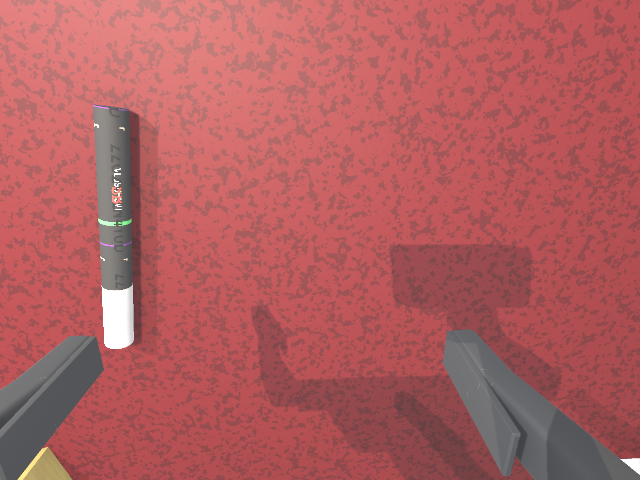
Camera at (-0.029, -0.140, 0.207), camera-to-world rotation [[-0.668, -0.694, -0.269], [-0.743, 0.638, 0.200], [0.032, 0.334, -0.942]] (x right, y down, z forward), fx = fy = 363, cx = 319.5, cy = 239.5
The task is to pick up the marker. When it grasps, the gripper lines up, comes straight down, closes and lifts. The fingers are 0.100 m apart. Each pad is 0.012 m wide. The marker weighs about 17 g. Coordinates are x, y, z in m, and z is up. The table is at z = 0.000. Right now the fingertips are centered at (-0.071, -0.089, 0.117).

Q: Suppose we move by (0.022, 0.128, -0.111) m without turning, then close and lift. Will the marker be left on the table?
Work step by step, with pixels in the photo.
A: Open fingertips: (40, 339) and (200, 336)
Their height above the table: 0.006 m
Way in: clear.
The fingers overlap it by 0.010 m from their tips.
Width at the pads: 0.016 m
Once gripped, the pads press on it about 5° from head-on.
Weight: about 17 g
Center of mass: (116, 237), 0.067 m horizontally from the middle of where it's gripped
The pads can hold that.
Answer: No
